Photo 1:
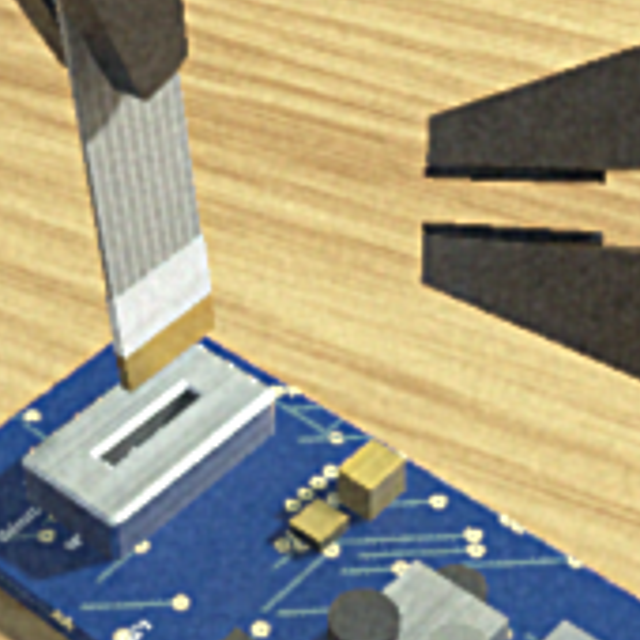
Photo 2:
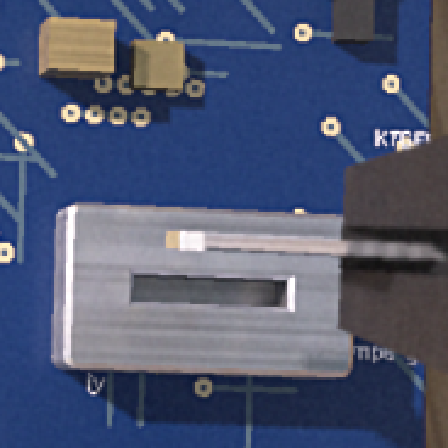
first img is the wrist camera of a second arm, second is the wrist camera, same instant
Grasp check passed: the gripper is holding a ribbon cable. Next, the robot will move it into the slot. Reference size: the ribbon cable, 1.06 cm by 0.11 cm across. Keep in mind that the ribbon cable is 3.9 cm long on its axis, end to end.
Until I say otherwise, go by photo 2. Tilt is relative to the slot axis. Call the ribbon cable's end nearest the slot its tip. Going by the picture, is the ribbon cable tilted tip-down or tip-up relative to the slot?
tip-up

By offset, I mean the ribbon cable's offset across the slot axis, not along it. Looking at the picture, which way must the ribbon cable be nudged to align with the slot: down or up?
Down

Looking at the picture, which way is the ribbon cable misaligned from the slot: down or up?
Up
